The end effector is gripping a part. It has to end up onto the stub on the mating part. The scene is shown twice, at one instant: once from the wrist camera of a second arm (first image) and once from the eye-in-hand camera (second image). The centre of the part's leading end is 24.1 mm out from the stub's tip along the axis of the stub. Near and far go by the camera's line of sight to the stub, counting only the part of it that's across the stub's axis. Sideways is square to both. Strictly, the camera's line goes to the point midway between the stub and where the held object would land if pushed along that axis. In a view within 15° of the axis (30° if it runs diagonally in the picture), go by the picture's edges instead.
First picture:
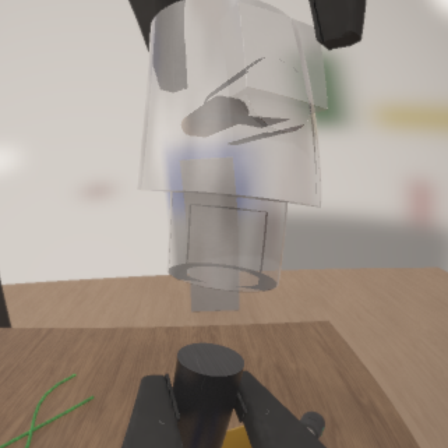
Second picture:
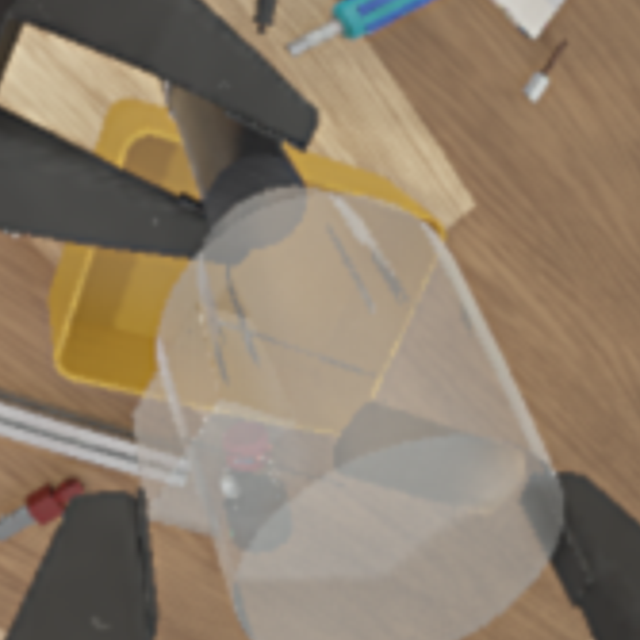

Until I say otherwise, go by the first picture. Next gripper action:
It's lined up and straight, so push it straight on.
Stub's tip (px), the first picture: (211, 358)
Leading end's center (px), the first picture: (223, 275)
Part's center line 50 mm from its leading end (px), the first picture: (228, 83)
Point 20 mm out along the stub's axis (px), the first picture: (221, 290)
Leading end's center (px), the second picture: (285, 267)
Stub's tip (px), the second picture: (257, 203)
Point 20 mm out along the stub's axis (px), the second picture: (280, 255)
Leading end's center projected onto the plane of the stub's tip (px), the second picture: (257, 203)
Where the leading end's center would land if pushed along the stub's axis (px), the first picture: (211, 358)

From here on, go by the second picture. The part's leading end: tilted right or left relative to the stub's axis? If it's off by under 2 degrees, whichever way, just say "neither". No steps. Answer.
neither
